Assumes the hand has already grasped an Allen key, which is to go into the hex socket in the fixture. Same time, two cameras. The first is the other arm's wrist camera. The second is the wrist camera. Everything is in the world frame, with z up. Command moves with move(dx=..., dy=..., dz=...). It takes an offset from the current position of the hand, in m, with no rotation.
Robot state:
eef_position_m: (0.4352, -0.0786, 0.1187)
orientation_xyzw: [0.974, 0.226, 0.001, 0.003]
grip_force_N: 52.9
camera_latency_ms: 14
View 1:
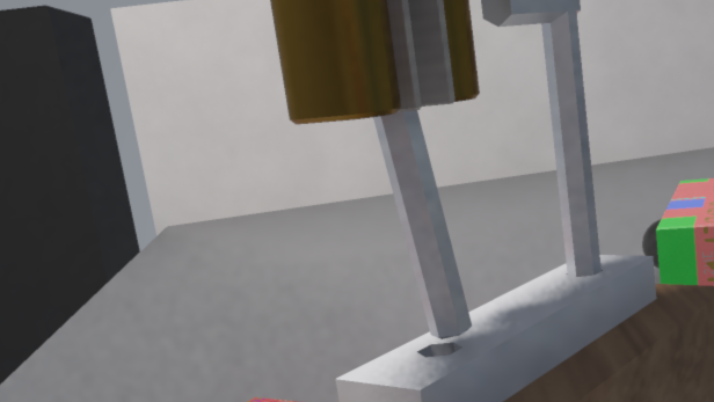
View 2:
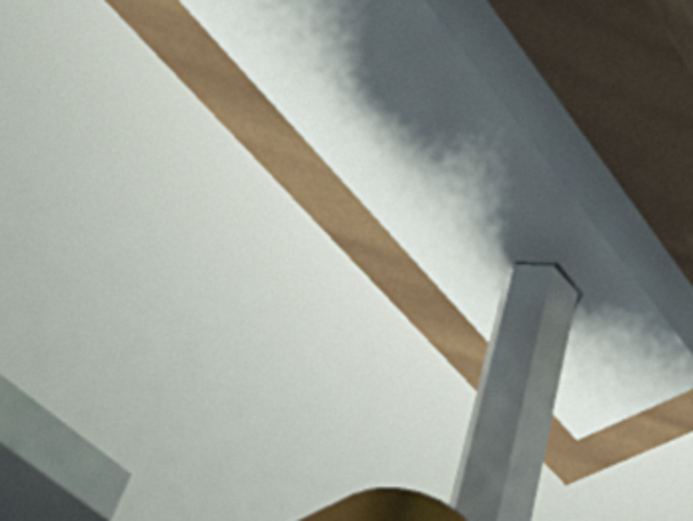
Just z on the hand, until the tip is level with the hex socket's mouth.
move(dx=0.0000, dy=0.0000, dz=-0.0029)
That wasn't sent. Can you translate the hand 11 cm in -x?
move(dx=-0.1100, dy=0.0000, dz=0.0000)
